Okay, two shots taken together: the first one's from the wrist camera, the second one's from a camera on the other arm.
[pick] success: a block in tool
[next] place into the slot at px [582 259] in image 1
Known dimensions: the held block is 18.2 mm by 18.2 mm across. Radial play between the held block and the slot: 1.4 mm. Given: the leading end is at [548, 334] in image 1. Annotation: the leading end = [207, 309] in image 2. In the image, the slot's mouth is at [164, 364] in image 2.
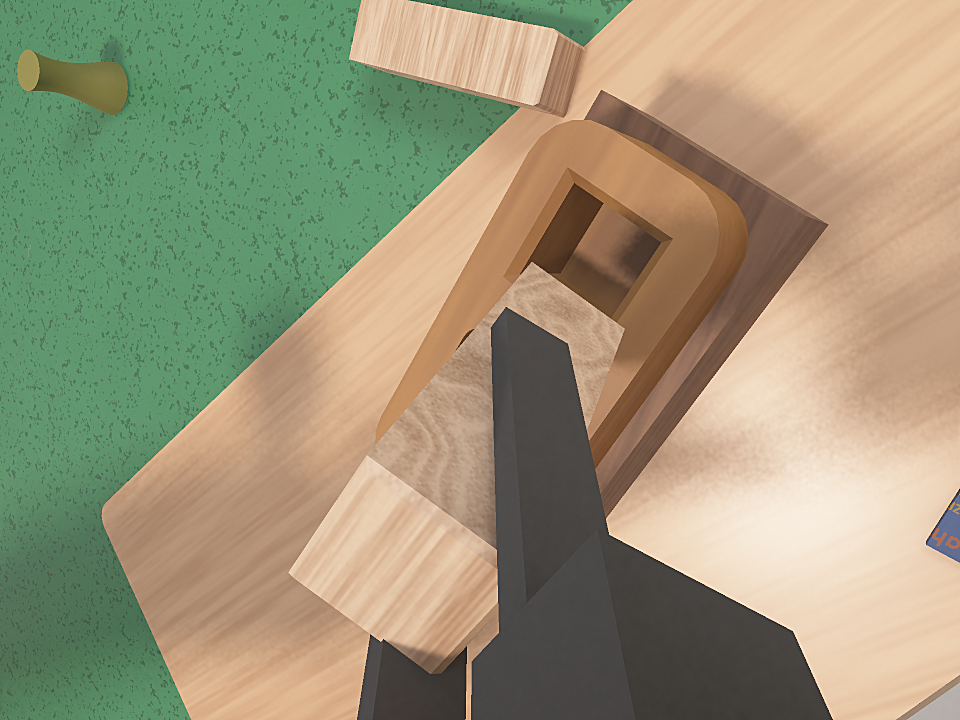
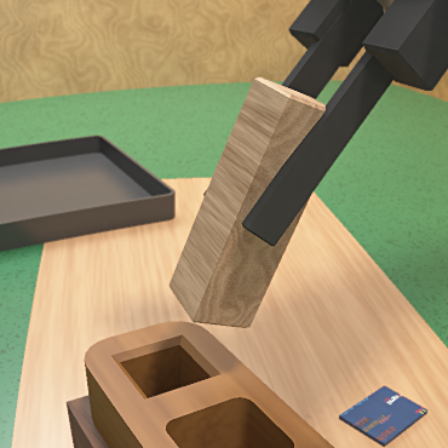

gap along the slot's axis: 21.0 mm
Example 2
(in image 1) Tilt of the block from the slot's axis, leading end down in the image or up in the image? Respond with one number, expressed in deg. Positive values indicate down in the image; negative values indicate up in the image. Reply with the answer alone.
-17.5
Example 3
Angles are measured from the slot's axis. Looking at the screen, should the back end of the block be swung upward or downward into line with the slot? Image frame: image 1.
upward
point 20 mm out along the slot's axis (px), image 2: [162, 306]
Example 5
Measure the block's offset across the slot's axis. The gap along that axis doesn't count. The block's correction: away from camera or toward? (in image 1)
Away from the camera.
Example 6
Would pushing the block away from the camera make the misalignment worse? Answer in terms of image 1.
No
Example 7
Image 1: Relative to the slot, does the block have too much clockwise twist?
Yes.
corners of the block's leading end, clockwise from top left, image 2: [171, 290], [220, 297], [244, 328], [193, 322]
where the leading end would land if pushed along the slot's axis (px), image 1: [596, 326]
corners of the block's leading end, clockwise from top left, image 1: [534, 268], [617, 327], [560, 397], [483, 341]
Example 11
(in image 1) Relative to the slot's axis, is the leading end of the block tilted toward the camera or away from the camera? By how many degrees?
away, 11.5°
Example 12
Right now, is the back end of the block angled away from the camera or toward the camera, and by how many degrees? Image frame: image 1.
Toward the camera, 11.5 degrees
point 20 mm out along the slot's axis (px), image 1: [534, 257]
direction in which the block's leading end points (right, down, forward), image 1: [0.30, -0.39, 0.87]
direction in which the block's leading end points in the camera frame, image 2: [-0.40, 0.84, 0.38]
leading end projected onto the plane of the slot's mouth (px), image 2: [207, 370]
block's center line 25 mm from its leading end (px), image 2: [241, 229]
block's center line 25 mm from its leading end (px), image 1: [508, 400]
